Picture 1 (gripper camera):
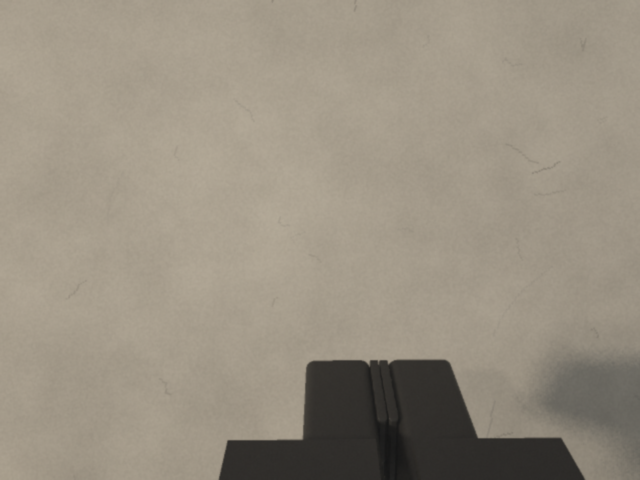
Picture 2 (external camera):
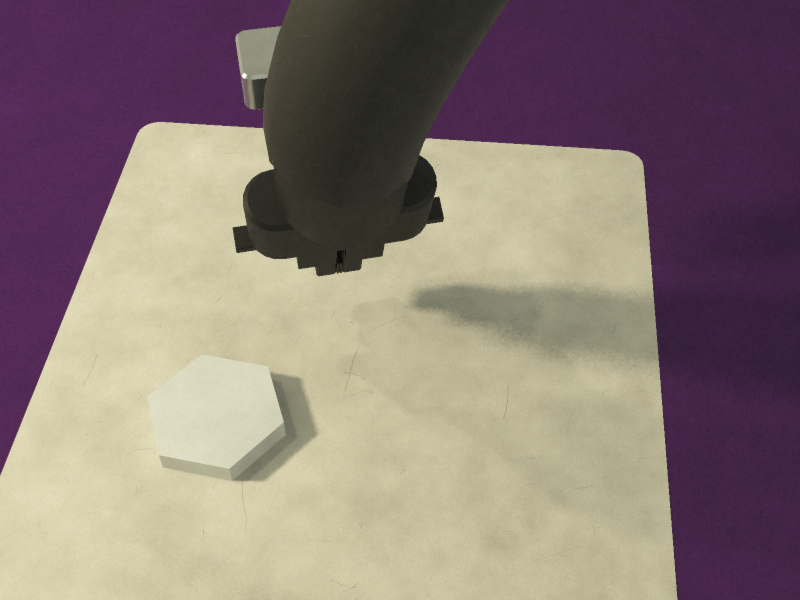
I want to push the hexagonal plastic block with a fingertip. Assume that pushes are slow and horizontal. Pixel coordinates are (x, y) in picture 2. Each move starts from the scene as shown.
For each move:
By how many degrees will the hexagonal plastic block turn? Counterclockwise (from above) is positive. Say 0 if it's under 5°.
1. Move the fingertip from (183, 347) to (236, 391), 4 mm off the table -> -35
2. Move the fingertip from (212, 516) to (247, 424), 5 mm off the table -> 31
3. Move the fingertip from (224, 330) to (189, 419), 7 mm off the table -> 36
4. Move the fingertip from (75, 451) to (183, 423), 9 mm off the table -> 0
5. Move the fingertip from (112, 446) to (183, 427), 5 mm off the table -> 0
